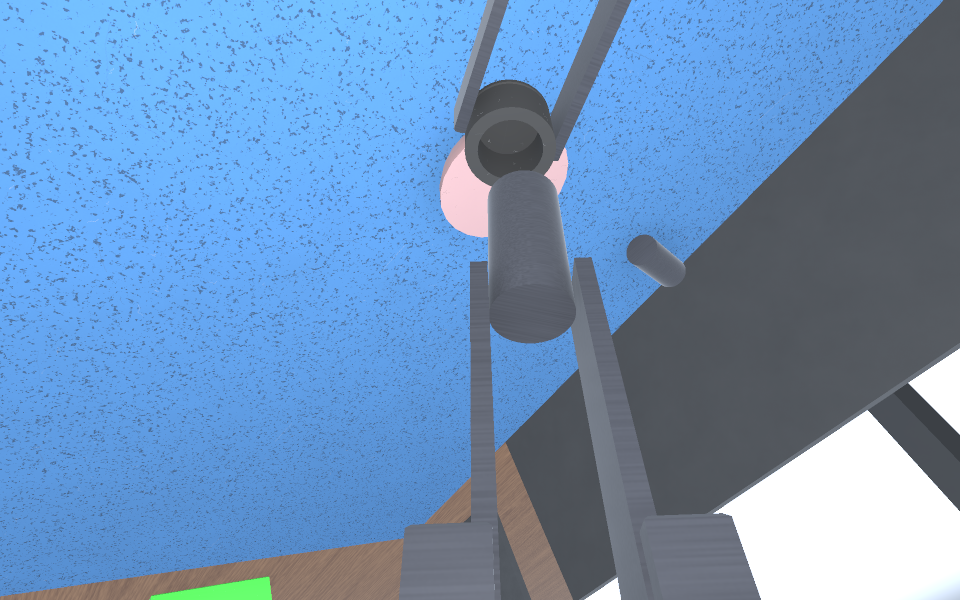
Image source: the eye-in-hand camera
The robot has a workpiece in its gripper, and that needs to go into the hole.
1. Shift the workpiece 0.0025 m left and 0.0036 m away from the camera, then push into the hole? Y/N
Yes. It's already straight, so go ahead.
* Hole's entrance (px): [510, 150]
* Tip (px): [522, 200]
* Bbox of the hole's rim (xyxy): [477, 120, 543, 178]
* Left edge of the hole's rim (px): [478, 154]
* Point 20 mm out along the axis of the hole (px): [513, 178]
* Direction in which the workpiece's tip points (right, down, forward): [0.00, -0.71, 0.71]
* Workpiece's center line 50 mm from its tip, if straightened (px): [534, 304]
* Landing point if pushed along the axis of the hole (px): [515, 141]
